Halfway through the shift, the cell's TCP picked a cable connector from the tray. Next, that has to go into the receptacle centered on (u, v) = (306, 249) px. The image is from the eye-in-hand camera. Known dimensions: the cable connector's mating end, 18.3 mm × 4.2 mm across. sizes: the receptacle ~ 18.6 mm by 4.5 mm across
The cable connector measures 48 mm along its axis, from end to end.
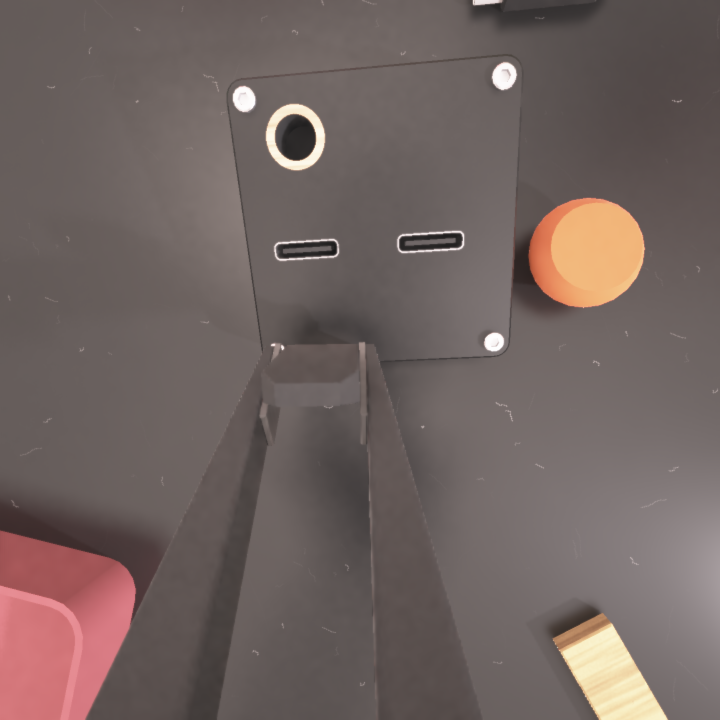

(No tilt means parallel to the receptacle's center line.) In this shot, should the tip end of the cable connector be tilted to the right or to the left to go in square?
It should be tilted to the right.
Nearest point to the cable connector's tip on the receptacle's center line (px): [306, 250]
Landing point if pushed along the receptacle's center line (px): [326, 349]
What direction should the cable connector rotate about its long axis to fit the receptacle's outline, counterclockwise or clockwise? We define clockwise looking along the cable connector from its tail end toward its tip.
Counterclockwise
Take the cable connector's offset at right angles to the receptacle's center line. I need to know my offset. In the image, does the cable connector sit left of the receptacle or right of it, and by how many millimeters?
Right of it, 5.0 mm
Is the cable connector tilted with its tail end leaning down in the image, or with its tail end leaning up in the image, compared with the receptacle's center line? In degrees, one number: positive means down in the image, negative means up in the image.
-5
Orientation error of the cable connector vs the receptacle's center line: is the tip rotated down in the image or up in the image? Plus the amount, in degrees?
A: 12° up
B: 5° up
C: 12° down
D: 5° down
D
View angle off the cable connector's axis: 12°
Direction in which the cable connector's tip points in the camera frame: [0.00, -0.21, 0.98]
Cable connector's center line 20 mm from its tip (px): [319, 364]
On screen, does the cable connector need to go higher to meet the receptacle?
Yes
